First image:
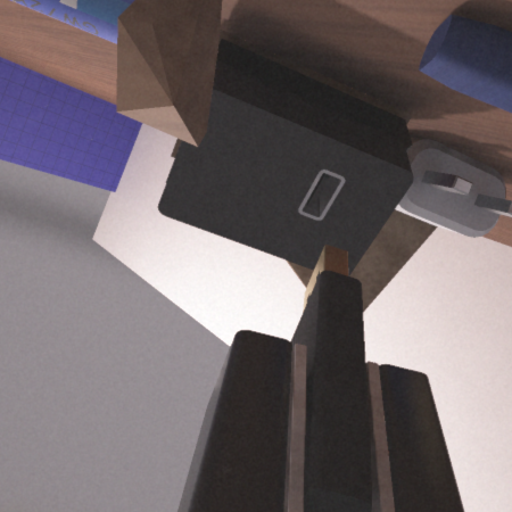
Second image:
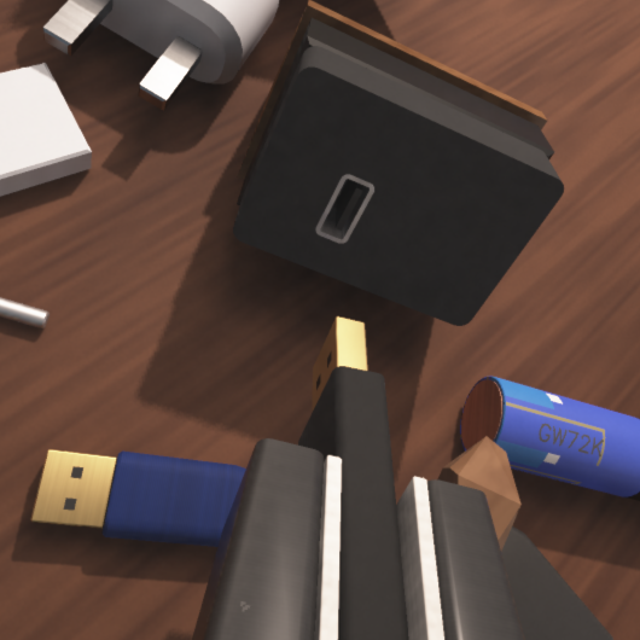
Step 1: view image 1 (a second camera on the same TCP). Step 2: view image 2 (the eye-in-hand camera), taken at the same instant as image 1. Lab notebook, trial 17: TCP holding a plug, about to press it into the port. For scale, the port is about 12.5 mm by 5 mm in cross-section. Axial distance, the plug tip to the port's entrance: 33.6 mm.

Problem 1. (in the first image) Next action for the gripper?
Tilt the plug's rear end 2° right and 7° farther from the camera, pivoting on its tip. Twist it 6° clockwise, as seen from its rear end. Move the plug 0.7 mm left and 5.4 mm farther from the camera. Then slide it straight in.
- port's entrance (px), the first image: [321, 195]
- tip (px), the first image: [325, 272]
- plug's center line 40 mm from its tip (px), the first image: [317, 463]
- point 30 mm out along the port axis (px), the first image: [322, 280]
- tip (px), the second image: [337, 345]
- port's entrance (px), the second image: [344, 210]
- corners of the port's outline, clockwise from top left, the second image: [346, 177], [370, 188], [342, 240], [319, 230]
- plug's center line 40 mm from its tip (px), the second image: [344, 619]
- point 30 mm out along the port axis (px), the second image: [342, 303]
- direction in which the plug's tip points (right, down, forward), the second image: [-0.01, -0.64, 0.77]
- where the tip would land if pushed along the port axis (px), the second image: [341, 234]
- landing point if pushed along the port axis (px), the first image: [324, 176]
